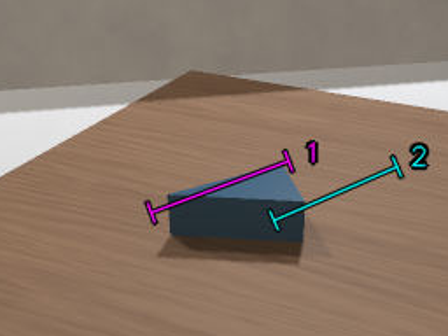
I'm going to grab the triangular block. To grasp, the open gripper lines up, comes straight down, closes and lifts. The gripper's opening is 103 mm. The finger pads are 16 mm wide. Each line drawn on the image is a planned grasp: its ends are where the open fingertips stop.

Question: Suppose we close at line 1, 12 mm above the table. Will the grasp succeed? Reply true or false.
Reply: false
